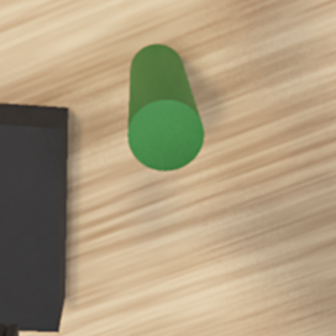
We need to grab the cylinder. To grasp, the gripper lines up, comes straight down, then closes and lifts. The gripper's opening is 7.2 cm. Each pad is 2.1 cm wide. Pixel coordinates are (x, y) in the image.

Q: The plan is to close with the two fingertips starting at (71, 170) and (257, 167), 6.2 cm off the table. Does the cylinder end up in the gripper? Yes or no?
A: No
